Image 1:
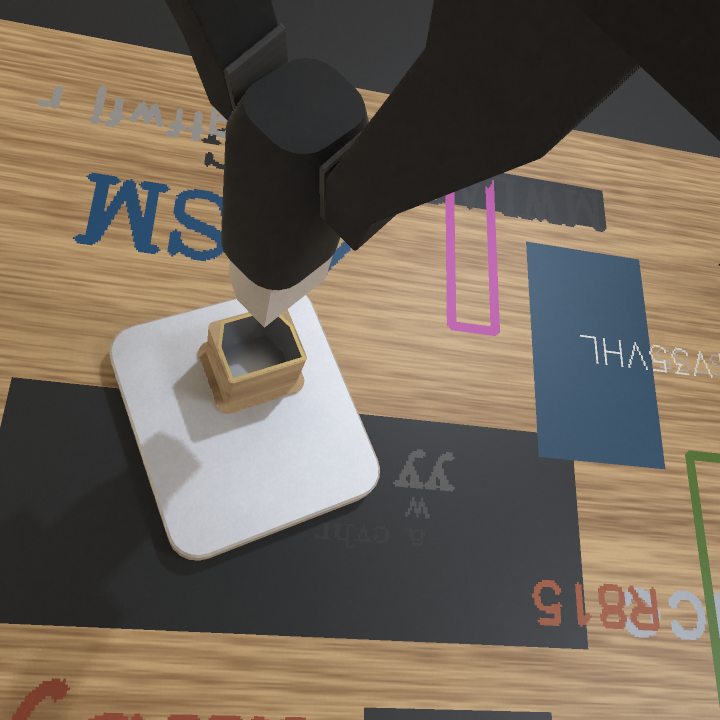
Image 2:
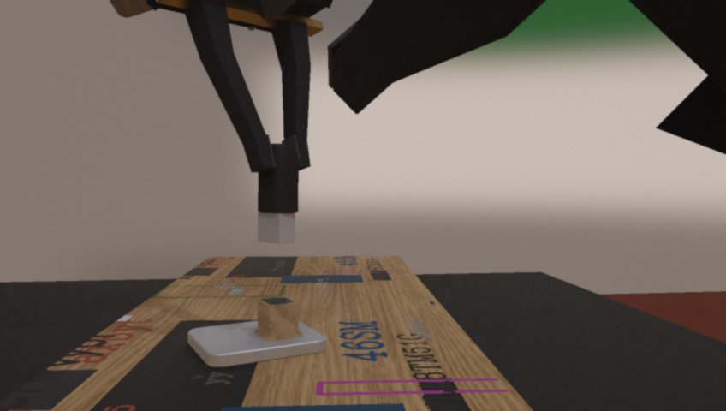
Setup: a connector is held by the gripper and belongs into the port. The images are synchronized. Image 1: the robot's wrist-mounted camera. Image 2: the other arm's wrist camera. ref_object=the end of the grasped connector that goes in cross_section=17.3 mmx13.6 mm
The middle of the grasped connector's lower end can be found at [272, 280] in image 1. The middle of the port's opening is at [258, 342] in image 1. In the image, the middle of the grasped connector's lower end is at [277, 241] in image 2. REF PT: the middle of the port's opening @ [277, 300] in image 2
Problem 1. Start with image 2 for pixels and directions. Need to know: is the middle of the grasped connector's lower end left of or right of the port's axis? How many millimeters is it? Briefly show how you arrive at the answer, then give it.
Tip at [277, 241], port at [277, 300]
Gap along the axis ≈ 32.2 mm
Pushed straight in, it lands at [278, 300]
Its miss has a component of 0.5 px right
Scale that way ≈ 1.85 px/mm
Offset = 0.5 / 1.85 = 0.3 mm
Answer: Right, 0.3 mm

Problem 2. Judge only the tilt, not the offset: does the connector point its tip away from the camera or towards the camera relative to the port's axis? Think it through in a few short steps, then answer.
If it were straight, the connector would be seen about 84° from end-on
It's seen about 85° from end-on
Its top leans 85 - 84 = 1° away from the camera, so its tip points towards the camera
Answer: Towards

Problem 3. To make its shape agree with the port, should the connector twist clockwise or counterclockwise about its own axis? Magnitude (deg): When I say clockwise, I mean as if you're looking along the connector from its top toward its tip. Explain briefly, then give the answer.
Across its tip, its midline runs from [268, 242] to [287, 241]
Matched to the port, that would run from [265, 242] to [289, 241]
So it's rolled about 22° counterclockwise
Answer: Clockwise, 22°
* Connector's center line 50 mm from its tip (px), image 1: [302, 117]
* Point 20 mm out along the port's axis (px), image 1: [266, 307]
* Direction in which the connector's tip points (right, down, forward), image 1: [-0.20, 0.38, 0.90]
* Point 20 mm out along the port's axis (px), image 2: [277, 264]
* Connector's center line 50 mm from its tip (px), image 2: [278, 149]
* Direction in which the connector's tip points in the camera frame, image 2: [-0.01, 1.00, 0.02]
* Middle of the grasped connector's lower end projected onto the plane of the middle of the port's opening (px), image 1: [257, 341]
